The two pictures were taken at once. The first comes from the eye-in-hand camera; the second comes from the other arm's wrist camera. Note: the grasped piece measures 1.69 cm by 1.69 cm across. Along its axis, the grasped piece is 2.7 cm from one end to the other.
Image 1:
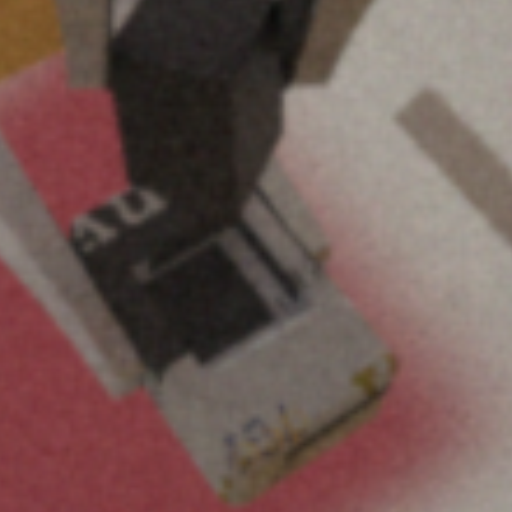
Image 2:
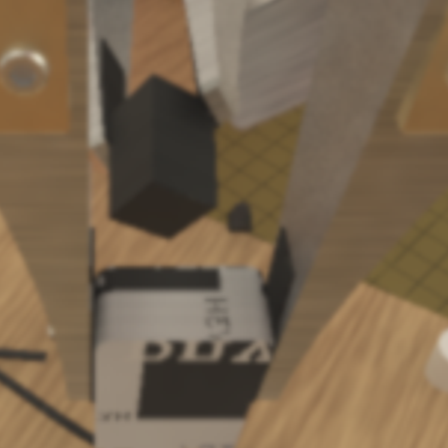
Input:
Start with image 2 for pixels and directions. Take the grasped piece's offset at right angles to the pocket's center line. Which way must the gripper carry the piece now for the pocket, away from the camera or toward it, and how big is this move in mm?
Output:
Away from the camera, 8.0 mm.

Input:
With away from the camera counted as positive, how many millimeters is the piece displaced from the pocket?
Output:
-8.0 mm

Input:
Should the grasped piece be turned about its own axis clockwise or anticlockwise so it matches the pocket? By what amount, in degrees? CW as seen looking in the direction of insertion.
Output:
32° clockwise

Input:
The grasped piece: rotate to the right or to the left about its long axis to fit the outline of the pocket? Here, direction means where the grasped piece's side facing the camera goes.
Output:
left

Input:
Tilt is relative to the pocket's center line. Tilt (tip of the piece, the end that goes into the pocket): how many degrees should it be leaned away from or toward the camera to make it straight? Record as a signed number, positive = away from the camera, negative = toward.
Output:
-10°

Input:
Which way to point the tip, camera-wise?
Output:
Toward the camera.

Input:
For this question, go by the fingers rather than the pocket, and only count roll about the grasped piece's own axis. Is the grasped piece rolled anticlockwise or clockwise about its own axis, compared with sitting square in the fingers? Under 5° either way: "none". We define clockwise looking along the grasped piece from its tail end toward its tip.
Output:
clockwise

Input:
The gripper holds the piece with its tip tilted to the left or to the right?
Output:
The tip is tilted to the left.

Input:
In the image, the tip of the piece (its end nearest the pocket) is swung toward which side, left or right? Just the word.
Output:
left

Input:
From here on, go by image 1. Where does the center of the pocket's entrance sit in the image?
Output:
(221,284)

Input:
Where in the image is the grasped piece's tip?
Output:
(206,160)

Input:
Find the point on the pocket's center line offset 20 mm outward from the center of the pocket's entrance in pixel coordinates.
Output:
(231,220)

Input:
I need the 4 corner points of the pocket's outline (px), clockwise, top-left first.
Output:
(130,266), (236,205), (315,303), (205,371)

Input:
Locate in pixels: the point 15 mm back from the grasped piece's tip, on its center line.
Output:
(199,86)

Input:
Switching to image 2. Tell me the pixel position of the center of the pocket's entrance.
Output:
(169,330)

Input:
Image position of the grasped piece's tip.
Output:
(162,214)

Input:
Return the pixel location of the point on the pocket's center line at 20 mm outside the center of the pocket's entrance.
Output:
(165,253)

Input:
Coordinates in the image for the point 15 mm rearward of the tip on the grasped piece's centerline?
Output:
(161,154)

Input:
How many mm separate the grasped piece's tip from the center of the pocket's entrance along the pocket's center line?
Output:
24.2 mm

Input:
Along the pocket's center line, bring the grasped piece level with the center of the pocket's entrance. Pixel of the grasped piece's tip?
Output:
(167,307)

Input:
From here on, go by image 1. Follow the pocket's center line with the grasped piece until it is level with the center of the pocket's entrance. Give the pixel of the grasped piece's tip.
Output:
(198,242)

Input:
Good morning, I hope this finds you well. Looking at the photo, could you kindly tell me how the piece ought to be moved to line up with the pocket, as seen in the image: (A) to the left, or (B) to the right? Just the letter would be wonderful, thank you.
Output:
B

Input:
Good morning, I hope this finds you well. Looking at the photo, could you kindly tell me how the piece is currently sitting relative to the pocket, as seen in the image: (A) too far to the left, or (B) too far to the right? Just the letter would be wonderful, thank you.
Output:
A
